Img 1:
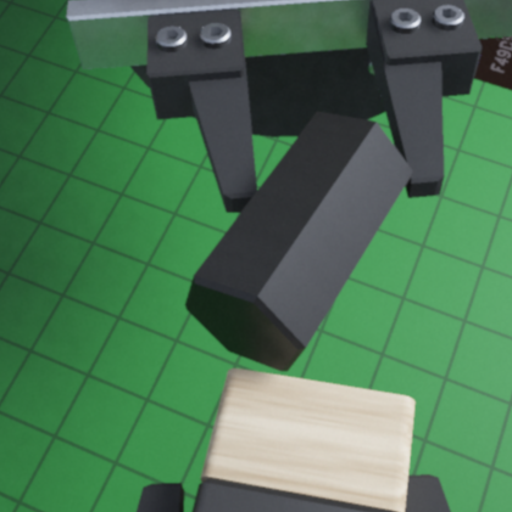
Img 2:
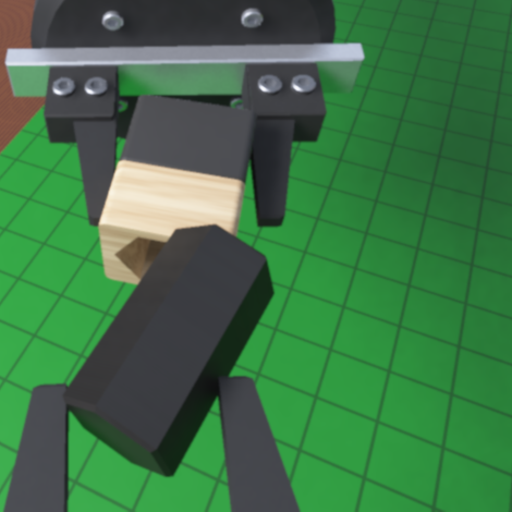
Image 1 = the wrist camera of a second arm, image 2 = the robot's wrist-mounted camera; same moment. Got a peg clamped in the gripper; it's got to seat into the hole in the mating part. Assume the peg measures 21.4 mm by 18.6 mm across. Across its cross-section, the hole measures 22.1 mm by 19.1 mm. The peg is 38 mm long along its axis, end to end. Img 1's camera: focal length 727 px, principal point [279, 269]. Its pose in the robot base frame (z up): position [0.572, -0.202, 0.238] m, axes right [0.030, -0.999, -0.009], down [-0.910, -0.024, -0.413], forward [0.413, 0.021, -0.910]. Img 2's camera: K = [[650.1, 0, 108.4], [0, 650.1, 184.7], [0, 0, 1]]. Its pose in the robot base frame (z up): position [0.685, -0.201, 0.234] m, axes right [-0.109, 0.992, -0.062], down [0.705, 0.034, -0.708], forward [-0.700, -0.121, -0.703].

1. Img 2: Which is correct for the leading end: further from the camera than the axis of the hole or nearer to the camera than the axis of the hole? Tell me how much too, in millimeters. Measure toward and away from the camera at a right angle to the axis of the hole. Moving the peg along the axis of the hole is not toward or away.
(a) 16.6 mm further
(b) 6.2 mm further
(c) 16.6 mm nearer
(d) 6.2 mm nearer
c

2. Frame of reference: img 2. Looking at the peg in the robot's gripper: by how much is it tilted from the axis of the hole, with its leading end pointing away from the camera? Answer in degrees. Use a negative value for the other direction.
-1

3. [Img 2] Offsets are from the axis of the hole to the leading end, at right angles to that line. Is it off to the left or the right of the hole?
right

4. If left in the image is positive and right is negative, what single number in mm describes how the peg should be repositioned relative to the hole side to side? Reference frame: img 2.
+11.6 mm

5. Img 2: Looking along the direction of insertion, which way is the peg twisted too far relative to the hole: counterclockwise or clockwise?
clockwise

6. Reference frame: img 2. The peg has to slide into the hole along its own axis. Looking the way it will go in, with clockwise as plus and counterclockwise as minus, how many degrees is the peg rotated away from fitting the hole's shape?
+13°

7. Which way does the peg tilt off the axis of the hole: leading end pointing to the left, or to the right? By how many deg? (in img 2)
right, 19 degrees

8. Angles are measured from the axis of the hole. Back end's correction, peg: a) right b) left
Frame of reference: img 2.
a
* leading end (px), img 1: [239, 329]
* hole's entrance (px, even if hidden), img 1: [318, 416]
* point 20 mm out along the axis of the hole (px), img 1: [336, 308]
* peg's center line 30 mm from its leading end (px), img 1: [334, 189]
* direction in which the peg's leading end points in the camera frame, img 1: [-0.49, 0.73, -0.48]
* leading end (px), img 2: [226, 257]
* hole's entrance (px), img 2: [164, 264]
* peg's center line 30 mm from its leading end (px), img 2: [141, 395]
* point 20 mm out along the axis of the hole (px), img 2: [143, 352]
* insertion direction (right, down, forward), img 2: [0.25, -0.80, 0.54]
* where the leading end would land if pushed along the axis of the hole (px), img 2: [229, 237]
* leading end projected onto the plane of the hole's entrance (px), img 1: [233, 356]

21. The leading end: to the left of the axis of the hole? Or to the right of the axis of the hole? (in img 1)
left

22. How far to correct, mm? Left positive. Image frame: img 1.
-14.2 mm
